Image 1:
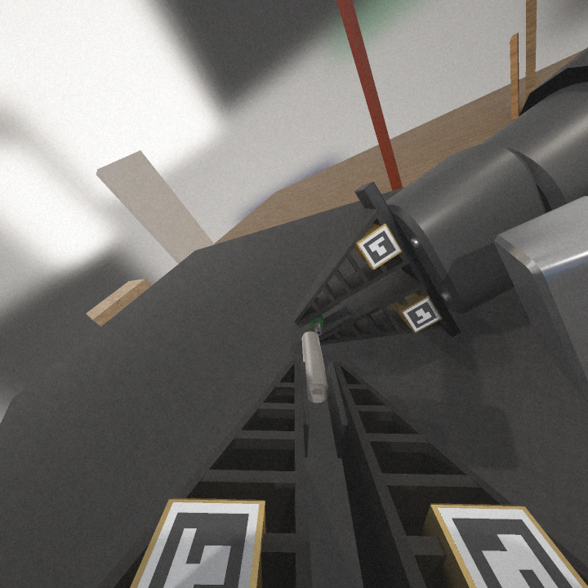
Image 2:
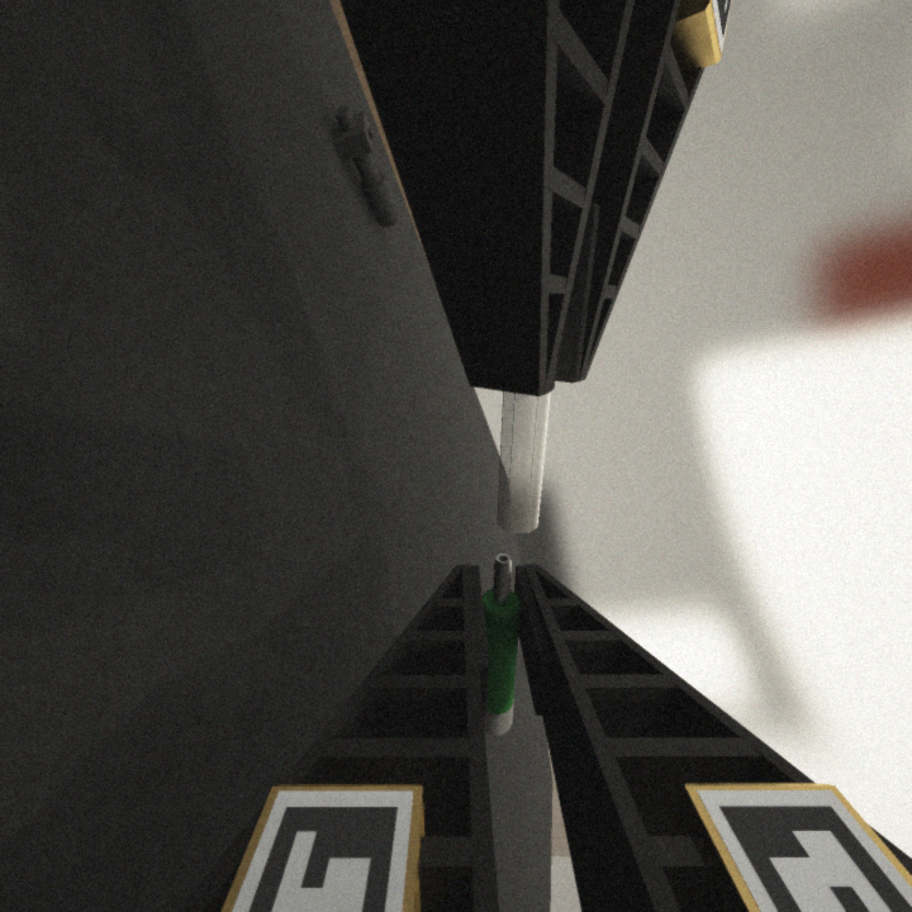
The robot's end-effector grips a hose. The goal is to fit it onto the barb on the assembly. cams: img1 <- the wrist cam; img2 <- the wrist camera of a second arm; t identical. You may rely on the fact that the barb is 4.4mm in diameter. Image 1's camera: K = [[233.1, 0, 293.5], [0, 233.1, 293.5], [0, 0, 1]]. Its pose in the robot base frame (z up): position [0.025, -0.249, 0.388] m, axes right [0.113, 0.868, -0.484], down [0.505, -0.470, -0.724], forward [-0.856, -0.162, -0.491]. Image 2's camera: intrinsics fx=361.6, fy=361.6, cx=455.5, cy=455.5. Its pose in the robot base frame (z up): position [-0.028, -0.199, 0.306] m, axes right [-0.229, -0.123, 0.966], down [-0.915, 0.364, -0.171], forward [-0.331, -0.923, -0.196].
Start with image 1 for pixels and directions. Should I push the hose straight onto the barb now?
No. Shift the hose 5.3 mm to the right and 1.2 mm further from the camera. Then slide it straight on.

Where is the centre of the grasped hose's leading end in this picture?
(310, 338)

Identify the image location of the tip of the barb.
(318, 333)

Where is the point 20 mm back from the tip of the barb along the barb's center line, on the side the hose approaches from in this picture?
(322, 351)

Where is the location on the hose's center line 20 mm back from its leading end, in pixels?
(313, 359)

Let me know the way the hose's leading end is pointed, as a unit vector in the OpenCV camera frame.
[0.00, -0.32, 0.95]

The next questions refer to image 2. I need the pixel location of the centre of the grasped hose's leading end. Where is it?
(517, 522)

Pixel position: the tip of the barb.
(503, 558)

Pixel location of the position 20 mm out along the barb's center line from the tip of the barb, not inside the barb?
(507, 480)

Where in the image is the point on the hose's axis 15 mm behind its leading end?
(521, 464)

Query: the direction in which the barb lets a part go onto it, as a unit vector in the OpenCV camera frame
[0.00, 0.93, 0.37]

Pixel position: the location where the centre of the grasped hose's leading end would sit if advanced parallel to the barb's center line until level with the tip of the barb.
(515, 547)

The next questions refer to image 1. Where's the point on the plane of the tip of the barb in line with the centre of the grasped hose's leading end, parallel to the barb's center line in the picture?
(309, 332)
